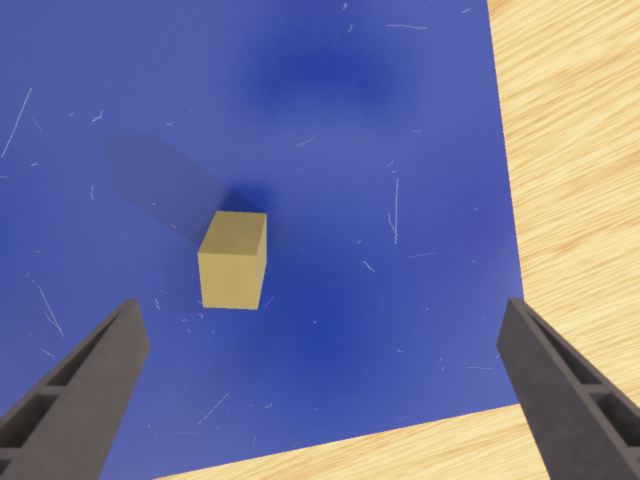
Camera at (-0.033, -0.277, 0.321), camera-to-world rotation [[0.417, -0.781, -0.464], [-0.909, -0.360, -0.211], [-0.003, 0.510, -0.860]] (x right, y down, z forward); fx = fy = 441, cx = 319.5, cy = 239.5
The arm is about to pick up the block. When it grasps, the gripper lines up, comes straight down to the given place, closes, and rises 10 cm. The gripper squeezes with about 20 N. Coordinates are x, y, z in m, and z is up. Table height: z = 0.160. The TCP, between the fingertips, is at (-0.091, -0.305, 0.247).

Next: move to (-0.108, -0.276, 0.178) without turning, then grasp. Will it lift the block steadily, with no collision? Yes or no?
No
